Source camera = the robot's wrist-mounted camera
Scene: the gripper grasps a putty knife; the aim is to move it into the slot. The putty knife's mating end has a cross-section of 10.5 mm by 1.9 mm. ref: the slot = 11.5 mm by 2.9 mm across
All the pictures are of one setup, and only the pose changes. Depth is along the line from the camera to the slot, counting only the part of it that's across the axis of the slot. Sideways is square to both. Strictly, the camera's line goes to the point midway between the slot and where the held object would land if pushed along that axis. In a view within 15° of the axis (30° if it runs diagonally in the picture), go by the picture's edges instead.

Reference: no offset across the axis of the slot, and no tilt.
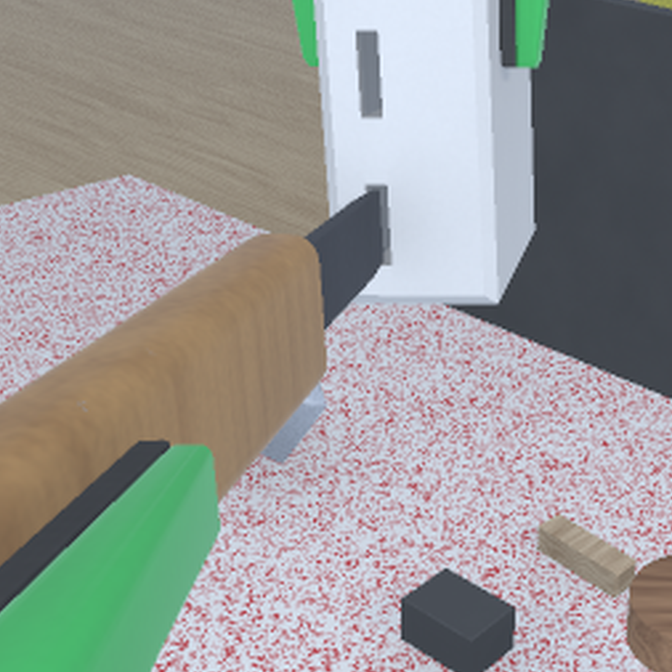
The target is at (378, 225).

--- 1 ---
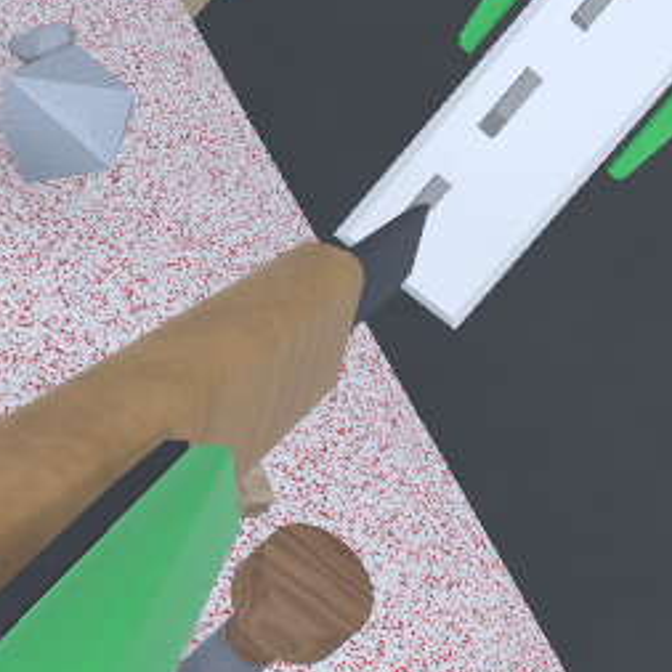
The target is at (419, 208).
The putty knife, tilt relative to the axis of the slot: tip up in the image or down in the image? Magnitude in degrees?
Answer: 0°
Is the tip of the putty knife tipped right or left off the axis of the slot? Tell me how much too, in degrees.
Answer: Right, 5°
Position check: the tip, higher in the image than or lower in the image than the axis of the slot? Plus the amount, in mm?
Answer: Lower, 2 mm
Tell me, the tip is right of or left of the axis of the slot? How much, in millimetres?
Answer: Right, 1 mm
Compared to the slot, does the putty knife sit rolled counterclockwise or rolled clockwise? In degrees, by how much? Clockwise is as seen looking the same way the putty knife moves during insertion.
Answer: Counterclockwise, 24°

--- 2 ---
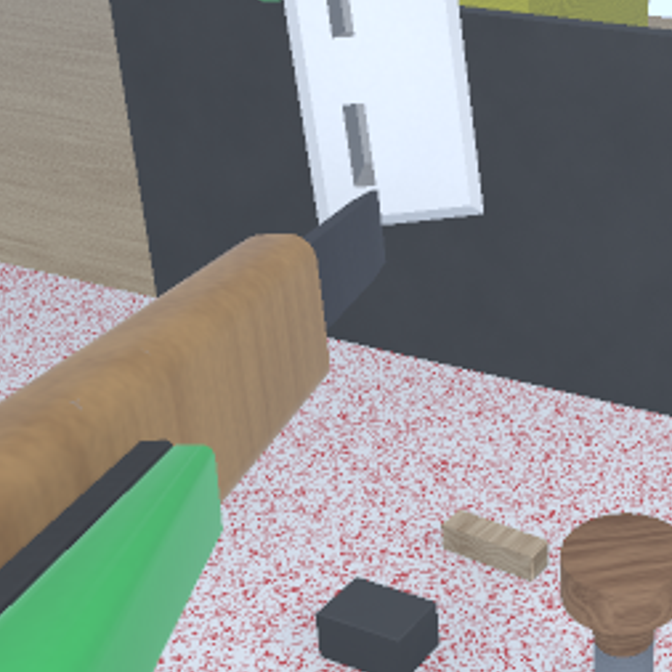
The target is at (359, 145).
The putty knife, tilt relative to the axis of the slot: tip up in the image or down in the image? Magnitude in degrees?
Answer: Up, 1°
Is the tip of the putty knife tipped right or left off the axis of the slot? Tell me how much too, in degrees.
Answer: Right, 11°
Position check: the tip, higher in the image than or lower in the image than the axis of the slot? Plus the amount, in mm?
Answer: Lower, 11 mm
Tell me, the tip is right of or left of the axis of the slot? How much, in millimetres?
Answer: Right, 2 mm
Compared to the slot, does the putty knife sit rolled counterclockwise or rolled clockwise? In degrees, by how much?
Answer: Clockwise, 2°

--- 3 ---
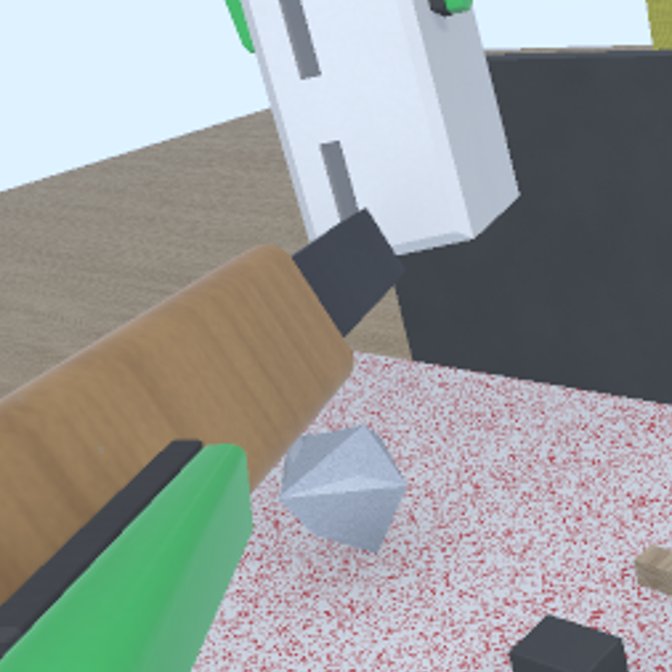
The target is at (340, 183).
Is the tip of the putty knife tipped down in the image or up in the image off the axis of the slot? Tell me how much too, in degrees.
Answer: Up, 2°
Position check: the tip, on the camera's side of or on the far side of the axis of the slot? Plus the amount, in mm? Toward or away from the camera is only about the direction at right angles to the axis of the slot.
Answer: Camera's side, 2 mm
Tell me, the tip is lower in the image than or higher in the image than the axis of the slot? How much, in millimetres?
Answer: Lower, 10 mm
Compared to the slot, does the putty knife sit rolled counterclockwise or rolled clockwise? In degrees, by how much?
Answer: Counterclockwise, 16°

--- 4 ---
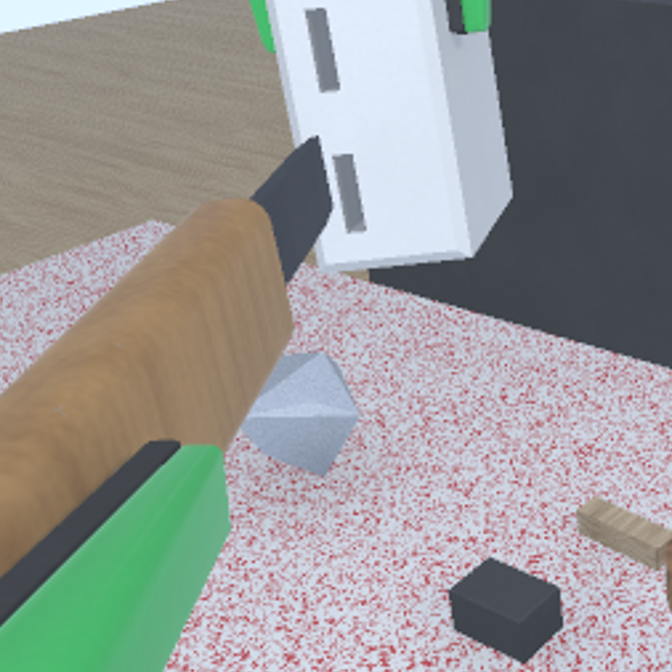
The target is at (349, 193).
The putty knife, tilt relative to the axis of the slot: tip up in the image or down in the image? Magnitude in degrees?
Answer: Up, 5°
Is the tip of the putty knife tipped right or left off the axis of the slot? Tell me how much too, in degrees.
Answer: Left, 4°
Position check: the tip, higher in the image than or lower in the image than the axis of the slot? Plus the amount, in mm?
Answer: Higher, 5 mm
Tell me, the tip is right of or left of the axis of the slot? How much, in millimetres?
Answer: Left, 1 mm
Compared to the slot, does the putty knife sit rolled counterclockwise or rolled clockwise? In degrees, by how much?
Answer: Clockwise, 1°

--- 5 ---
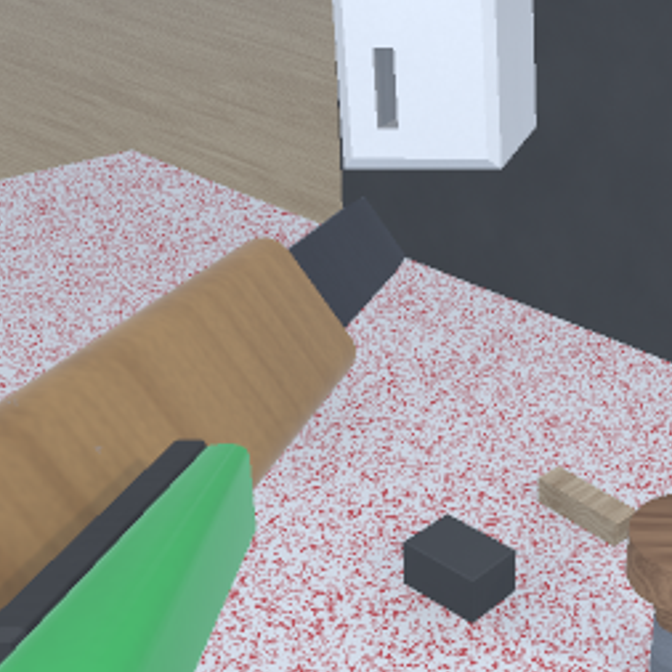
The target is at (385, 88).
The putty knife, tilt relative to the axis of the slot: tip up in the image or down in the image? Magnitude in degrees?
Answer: 0°
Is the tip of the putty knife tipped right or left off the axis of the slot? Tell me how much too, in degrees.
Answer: 0°
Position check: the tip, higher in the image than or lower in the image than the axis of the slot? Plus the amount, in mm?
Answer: Lower, 18 mm
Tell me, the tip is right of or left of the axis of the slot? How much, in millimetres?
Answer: Right, 1 mm
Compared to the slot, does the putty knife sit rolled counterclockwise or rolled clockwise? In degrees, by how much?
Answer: Counterclockwise, 31°

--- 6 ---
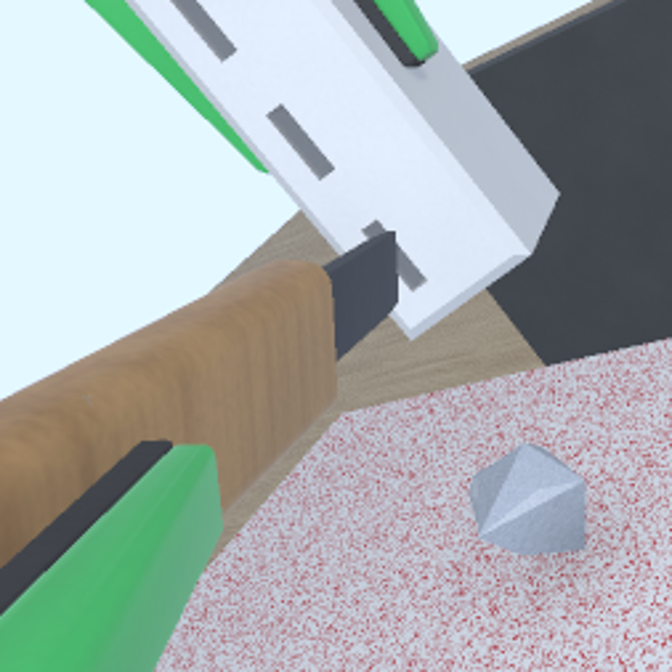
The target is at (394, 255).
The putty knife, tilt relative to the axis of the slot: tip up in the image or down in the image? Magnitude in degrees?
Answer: Down, 4°
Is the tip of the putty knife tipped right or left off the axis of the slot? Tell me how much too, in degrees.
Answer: Right, 1°
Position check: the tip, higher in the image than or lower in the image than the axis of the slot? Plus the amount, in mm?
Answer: Higher, 1 mm
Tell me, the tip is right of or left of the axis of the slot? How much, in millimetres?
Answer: Right, 2 mm
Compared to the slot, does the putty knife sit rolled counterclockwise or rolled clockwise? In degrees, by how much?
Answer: Clockwise, 36°

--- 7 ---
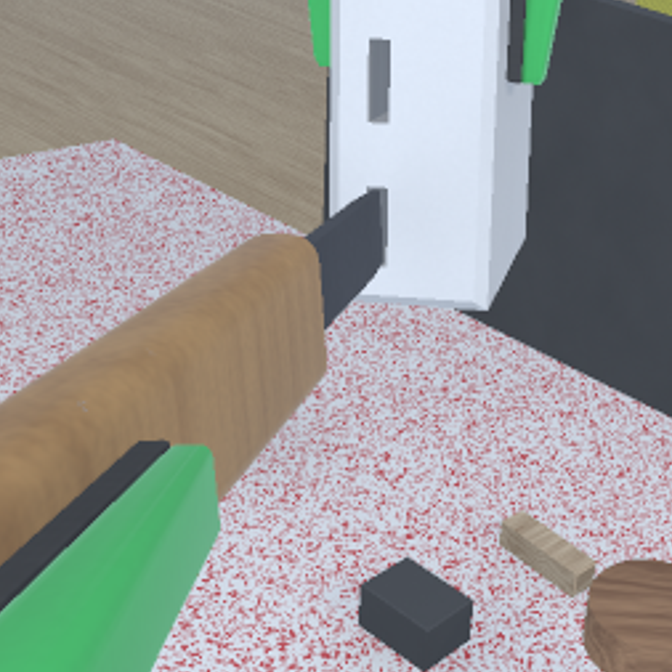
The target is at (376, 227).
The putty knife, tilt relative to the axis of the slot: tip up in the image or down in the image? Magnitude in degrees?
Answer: 0°
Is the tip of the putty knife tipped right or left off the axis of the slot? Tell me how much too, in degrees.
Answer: 0°
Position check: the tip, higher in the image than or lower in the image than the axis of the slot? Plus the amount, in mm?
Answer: Higher, 1 mm
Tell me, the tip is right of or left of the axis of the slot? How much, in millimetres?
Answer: Right, 1 mm
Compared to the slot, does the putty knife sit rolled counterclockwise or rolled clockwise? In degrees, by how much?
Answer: Counterclockwise, 4°
